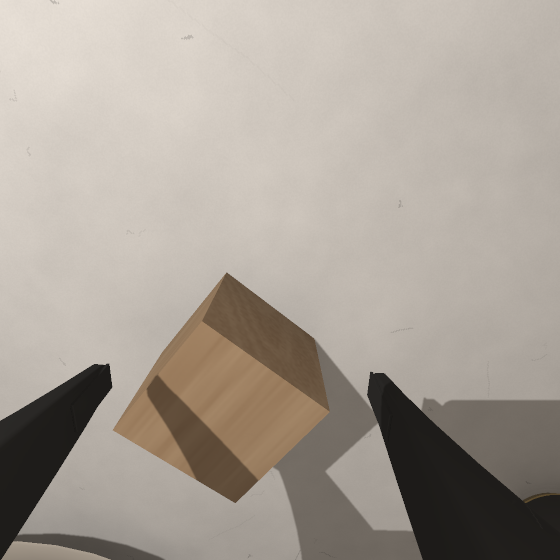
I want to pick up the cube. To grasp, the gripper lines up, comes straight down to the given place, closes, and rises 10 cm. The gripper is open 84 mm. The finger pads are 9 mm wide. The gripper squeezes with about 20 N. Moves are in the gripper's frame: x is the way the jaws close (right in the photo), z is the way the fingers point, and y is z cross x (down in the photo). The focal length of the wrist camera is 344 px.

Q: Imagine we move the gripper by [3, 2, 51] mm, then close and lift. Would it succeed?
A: No
